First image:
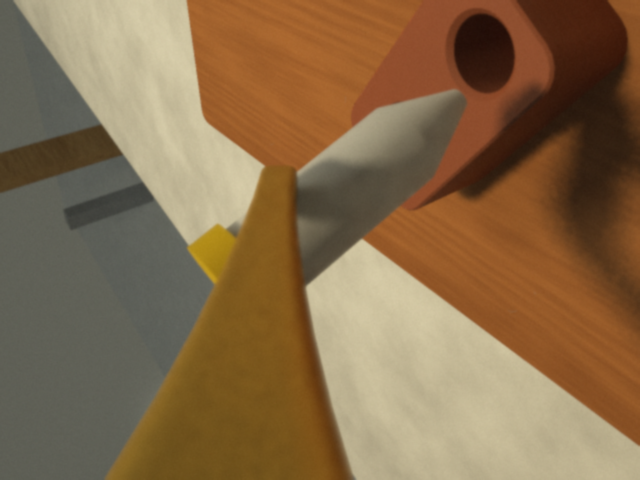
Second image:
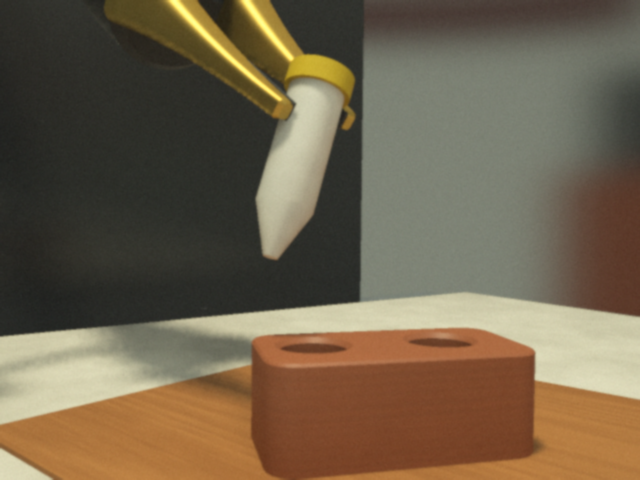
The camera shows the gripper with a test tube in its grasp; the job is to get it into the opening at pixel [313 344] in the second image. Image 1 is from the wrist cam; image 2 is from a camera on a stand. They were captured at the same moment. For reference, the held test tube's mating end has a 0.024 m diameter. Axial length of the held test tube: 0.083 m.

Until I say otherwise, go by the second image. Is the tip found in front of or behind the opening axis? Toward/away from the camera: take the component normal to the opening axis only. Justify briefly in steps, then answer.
The second image: tip at [270, 256], opening at [313, 344]
The first image: tip at [459, 98], opening at [478, 55]
Let g be the gap along the axis, d the offset away from the second image's camera, and s the offset to the right in the second image
s ≈ -17.0 mm
In the second image it looks 34.4 mm out along the axis: 0.98 g + 0.21 d + 0.01 s = 34.4
In the first image it looks 9.4 mm across the axis (down is positive): 0.97 d + 0.24 s = 9.4
Solving: g = 32.3 mm, d = 13.9 mm
So: behind
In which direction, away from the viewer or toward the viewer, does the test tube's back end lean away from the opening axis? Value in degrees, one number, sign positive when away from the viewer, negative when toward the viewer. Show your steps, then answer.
If it were straight, the test tube would be seen about 86° from end-on
It's seen about 101° from end-on
Its back end leans 101 - 86 = 15° away from the viewer, so its tip points toward the viewer
So: 15
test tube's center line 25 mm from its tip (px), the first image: [393, 152]
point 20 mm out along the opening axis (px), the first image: [434, 70]
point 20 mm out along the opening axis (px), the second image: [313, 292]
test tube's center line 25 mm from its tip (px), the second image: [286, 198]
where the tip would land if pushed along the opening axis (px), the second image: [269, 337]
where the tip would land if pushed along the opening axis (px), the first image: [534, 71]
